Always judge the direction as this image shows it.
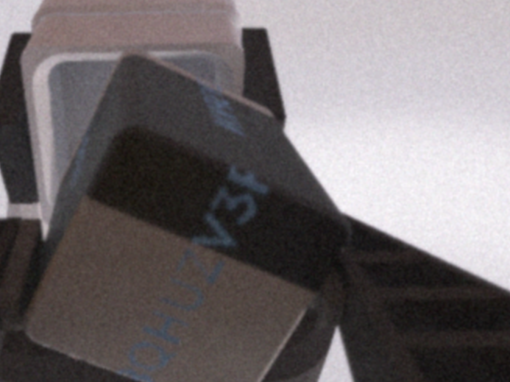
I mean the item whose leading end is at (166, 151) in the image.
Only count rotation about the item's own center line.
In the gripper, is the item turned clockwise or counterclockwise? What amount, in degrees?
clockwise, 27.3°

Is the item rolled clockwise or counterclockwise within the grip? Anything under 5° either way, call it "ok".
clockwise
